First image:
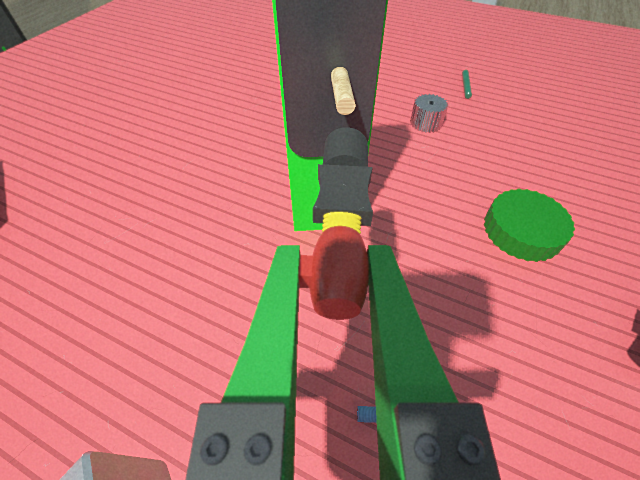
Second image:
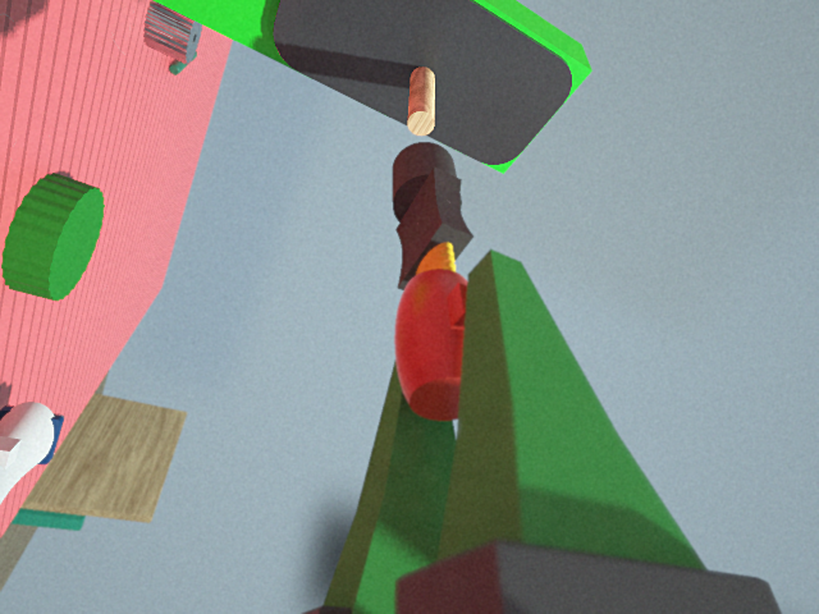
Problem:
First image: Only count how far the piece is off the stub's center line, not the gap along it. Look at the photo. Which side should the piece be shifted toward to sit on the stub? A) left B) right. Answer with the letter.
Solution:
B

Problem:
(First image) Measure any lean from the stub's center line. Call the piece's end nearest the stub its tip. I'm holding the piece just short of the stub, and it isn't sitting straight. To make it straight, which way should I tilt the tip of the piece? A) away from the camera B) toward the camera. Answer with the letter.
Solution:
B

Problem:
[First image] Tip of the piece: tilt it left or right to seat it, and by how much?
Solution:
Left by 9°
